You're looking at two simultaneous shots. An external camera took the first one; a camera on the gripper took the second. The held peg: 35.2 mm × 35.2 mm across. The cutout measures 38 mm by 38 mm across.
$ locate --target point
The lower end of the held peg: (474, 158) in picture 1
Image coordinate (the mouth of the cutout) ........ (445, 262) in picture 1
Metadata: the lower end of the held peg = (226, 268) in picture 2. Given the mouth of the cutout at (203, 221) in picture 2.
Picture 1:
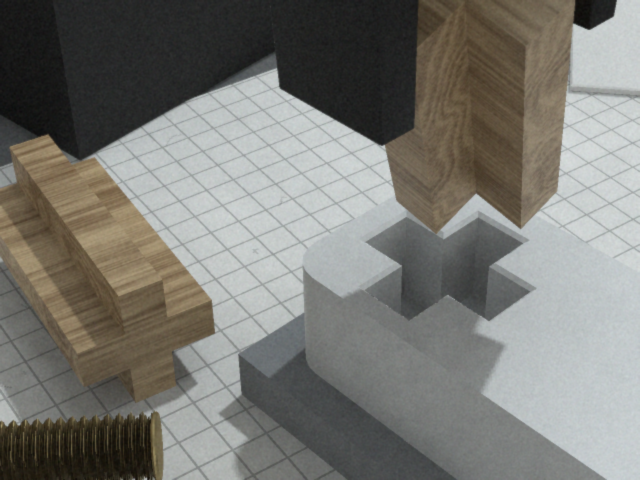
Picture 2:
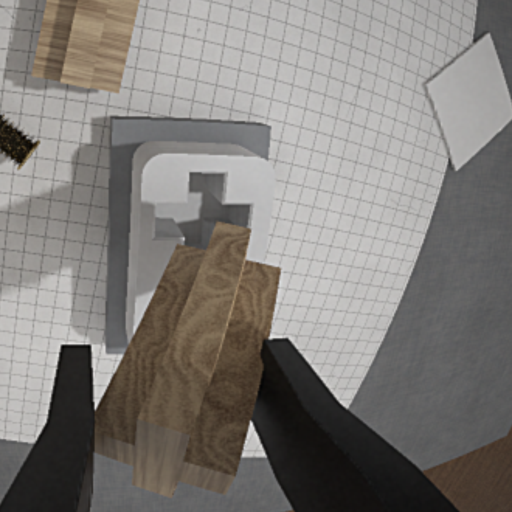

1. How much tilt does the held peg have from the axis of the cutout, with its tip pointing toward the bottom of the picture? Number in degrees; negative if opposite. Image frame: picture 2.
-16

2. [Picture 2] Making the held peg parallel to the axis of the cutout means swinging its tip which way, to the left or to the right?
Left

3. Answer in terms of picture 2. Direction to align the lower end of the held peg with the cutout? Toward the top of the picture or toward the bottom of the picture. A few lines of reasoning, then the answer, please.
Tip at (226, 268), cutout at (203, 221)
Gap along the axis ≈ 31.3 mm
Pushed straight in, it lands at (203, 235)
Its miss has a component of 14.1 px toward the bottom of the picture
Scale that way ≈ 2.44 px/mm
Offset = 14.1 / 2.44 = 5.8 mm
Answer: Up
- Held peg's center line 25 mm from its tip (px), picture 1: (470, 102)
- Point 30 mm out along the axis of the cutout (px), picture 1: (452, 153)
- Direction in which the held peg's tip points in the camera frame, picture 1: [0.14, 0.36, 0.92]
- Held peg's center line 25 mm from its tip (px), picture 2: (209, 321)
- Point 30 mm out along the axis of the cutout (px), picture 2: (226, 250)
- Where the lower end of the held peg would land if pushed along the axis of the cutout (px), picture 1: (465, 274)

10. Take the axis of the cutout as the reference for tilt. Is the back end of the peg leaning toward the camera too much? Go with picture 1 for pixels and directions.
Yes

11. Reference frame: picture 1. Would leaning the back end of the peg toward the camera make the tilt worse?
Yes
